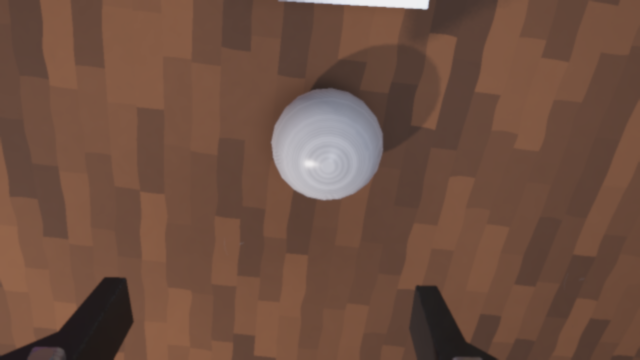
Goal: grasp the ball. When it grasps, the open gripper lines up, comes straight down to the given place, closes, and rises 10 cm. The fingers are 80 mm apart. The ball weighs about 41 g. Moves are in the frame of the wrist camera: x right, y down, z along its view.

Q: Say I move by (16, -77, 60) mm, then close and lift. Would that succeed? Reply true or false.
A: false

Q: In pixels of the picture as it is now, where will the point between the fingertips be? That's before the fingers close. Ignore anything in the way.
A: (326, 78)

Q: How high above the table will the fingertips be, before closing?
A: 33 mm
